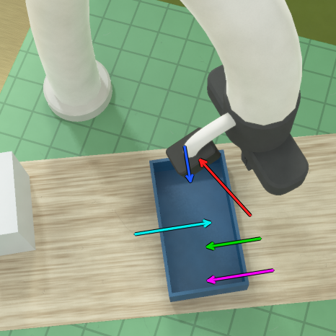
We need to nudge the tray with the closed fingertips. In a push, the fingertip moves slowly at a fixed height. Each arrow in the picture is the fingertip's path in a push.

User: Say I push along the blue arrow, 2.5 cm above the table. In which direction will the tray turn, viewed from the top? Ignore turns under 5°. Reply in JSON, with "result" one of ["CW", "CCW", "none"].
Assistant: {"result": "none"}
